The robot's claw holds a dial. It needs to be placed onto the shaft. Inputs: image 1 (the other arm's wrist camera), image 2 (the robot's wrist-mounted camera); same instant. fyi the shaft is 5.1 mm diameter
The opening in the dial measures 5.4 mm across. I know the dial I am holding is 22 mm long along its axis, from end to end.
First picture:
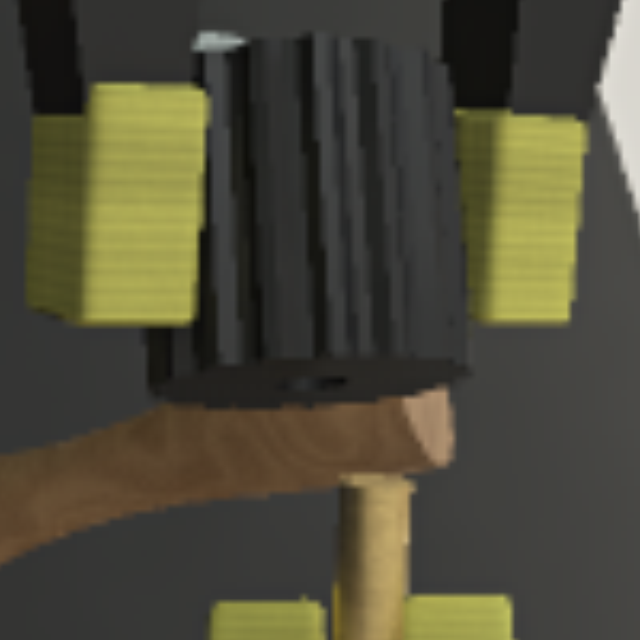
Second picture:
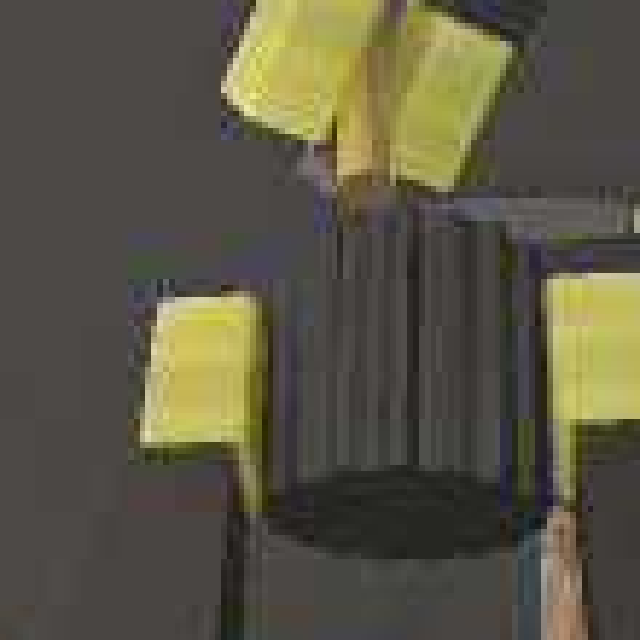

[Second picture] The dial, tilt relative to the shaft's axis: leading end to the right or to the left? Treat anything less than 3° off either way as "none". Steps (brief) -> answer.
Leading end at (409, 274)
20 mm back along its center line: (405, 493)
If it were straight, that would be at (413, 454)
The difference has a component of 8.7 px to the left
At about 12.69 px/mm, that's 8.7 / 12.69 = 0.7 mm
Its tail end leans asin(0.7 / 20) = 2° that way, so its leading end points to the right
=> none
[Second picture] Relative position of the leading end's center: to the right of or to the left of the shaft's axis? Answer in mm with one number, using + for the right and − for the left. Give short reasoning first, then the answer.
Leading end at (409, 274), shaft at (365, 192)
Gap along the axis ≈ 6.5 mm
Pushed straight on, it lands at (407, 223)
Its miss has a component of 41.4 px to the right
Scale that way ≈ 11.33 px/mm
Offset = 41.4 / 11.33 = 3.7 mm
=> +3.7
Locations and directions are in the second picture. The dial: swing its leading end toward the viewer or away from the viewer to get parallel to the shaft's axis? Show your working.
If it were straight, the dial would be seen about 44° from end-on
It's seen about 62° from end-on
Its tail end leans 62 - 44 = 18° away from the viewer, so its leading end points toward the viewer
=> Away
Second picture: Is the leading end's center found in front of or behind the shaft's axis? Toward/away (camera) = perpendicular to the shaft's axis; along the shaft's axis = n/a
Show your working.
The second picture: leading end at (409, 274), shaft at (365, 192)
The first picture: leading end at (311, 384), shaft at (376, 481)
Let g be the gap along the axis, d the offset away from the second picture's camera, and s the offset to the right in the second picture
s ≈ 3.7 mm
In the second picture it looks 7.0 mm out along the axis: 0.66 g + 0.75 d - 0.02 s = 7.0
In the first picture it looks 6.6 mm out along the axis: 0.98 g + 0.16 d - 0.09 s = 6.6
Solving: g = 6.5 mm, d = 3.7 mm
=> Behind
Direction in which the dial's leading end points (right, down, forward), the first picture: [0.07, 1.00, -0.04]
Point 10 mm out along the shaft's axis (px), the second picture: (365, 272)
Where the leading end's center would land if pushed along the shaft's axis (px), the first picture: (306, 473)
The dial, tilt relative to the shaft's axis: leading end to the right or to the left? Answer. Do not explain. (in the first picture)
Right
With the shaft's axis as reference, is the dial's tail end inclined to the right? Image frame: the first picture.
No
